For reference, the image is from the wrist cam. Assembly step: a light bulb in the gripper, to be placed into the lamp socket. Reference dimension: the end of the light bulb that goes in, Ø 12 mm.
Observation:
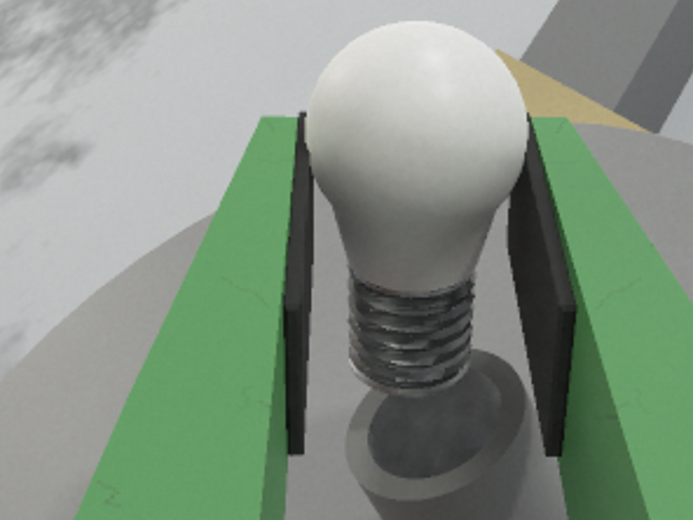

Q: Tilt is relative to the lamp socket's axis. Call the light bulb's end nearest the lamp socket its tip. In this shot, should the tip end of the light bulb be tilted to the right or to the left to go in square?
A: It should be tilted to the right.

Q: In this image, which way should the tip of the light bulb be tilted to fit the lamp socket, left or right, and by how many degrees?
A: Right, 25 degrees

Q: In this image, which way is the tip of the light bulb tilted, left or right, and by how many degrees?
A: Left, 25 degrees

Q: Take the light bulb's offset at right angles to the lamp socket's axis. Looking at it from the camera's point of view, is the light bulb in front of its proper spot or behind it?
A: behind

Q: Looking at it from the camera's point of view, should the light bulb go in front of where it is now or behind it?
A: front

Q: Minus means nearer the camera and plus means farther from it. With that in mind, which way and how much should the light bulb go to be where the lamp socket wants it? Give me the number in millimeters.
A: -6.1 mm
